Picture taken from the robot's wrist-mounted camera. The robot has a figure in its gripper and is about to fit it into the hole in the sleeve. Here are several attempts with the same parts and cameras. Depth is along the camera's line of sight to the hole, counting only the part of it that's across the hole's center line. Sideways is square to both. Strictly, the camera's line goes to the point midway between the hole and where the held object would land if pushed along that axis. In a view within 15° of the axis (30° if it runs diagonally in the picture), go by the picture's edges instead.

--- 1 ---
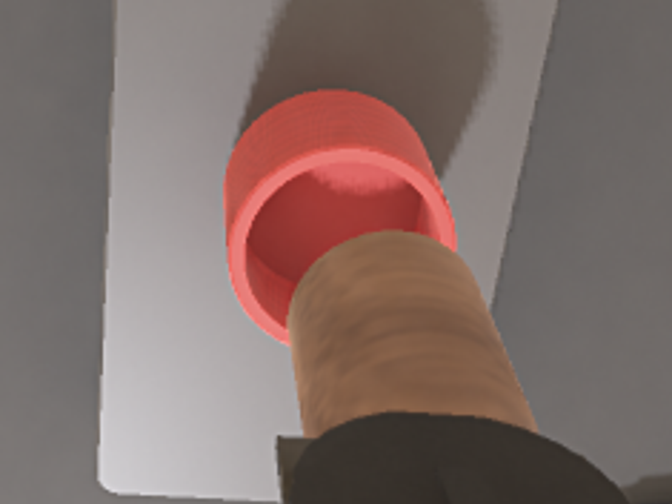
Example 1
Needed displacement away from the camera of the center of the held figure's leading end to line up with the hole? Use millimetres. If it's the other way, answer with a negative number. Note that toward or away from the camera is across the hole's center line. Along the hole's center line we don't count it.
5.7
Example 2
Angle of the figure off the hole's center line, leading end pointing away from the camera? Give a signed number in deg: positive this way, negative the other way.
0
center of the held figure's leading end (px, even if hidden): (384, 318)
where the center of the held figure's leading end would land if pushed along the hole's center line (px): (353, 208)
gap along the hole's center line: 28.4 mm

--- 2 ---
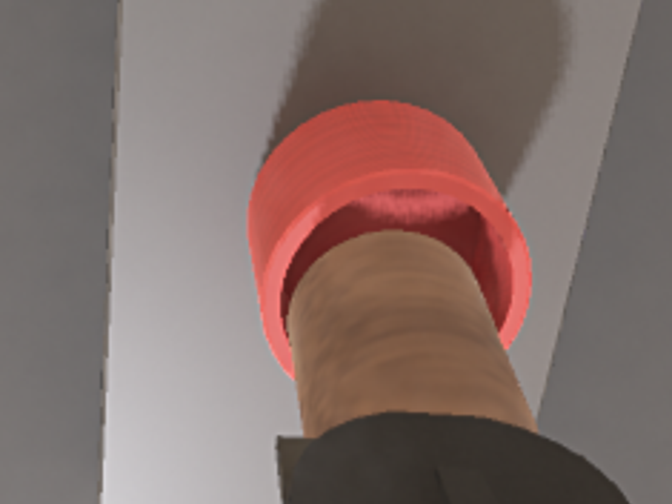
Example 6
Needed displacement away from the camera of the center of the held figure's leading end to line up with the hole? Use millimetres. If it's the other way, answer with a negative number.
-0.9
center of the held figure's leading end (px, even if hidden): (384, 318)
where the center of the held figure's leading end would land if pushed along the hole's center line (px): (382, 312)
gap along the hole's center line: 1.3 mm

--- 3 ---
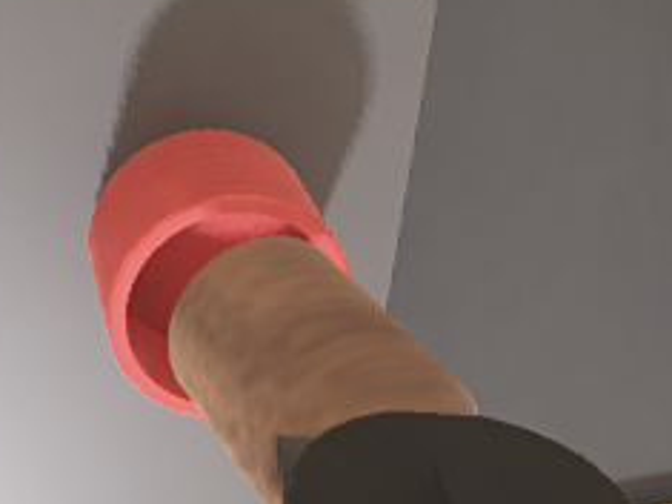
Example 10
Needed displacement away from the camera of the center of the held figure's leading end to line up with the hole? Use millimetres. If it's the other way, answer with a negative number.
4.8
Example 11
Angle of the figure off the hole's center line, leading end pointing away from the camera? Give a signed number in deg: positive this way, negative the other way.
-4
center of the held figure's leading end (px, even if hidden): (258, 325)
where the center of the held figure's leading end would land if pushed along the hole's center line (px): (234, 271)
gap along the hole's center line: 12.7 mm

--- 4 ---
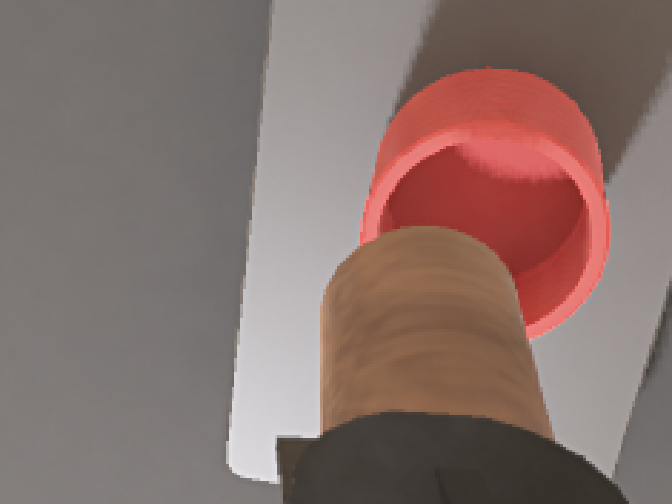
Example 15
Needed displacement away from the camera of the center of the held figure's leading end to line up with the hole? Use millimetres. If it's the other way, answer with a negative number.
0.8
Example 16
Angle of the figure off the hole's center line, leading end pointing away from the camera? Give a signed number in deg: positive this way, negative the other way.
-2
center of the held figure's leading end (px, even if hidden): (418, 313)
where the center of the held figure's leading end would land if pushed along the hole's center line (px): (428, 232)
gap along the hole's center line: 21.2 mm

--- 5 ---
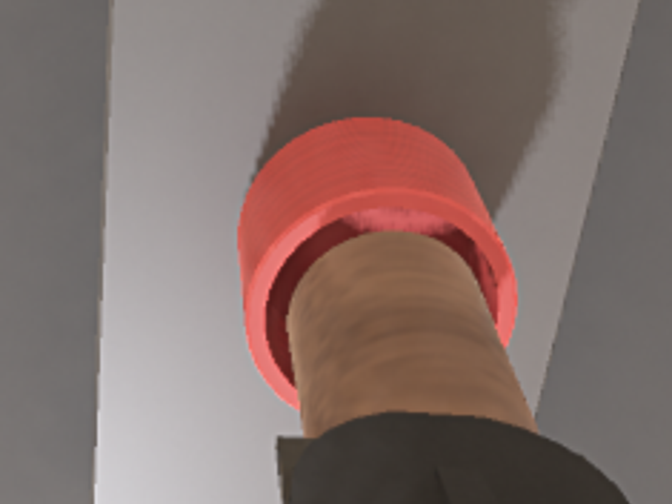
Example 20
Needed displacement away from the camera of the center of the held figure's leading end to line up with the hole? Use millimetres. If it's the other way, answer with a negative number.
-0.1
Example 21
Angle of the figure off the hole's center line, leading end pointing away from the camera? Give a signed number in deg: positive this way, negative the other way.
0
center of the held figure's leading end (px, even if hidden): (384, 318)
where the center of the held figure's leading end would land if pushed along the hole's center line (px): (383, 317)
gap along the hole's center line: 0.1 mm

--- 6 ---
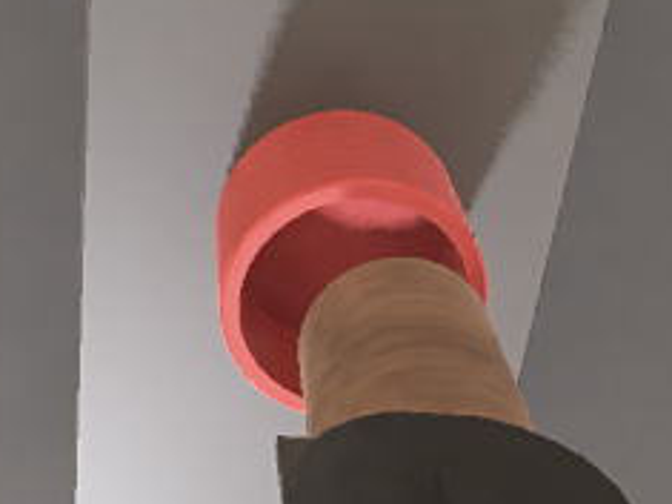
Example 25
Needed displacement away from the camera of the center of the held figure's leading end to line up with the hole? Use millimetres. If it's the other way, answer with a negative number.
-4.2
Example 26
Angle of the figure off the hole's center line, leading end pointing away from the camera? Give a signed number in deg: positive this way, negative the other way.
4
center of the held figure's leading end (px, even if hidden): (394, 345)
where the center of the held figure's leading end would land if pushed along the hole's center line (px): (391, 333)
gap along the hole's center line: 2.6 mm

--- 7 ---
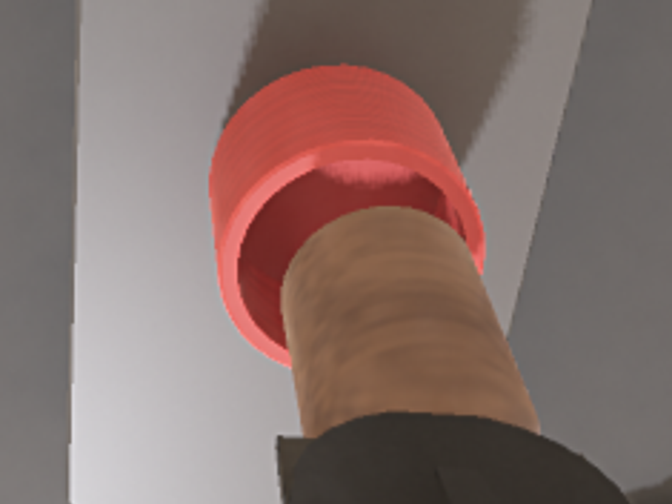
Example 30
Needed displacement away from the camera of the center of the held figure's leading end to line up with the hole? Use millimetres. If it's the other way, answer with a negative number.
-0.8
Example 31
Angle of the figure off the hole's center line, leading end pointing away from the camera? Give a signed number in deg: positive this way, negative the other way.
0
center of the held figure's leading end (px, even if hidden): (378, 292)
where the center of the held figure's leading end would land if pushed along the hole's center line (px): (370, 267)
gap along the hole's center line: 5.3 mm

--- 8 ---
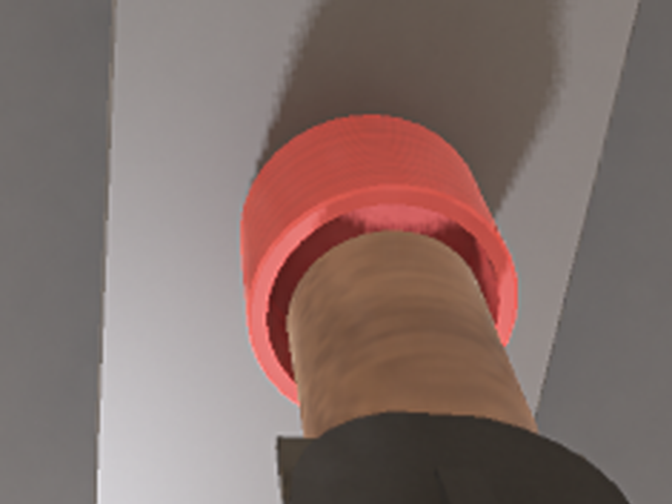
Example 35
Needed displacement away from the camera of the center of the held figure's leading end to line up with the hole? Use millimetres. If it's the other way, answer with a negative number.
0.0
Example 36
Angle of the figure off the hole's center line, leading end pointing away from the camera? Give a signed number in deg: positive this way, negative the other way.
0
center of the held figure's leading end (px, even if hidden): (384, 318)
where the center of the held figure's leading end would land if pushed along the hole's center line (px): (382, 313)
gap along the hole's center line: 1.0 mm
